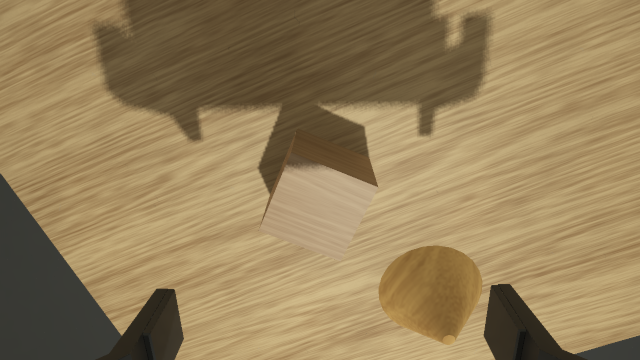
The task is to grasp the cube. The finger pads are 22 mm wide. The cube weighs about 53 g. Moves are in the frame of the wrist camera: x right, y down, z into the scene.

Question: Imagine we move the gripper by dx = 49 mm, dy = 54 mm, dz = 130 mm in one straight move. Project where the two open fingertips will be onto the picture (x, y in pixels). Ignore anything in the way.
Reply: (318, 331) and (481, 329)

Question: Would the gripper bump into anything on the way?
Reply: No.
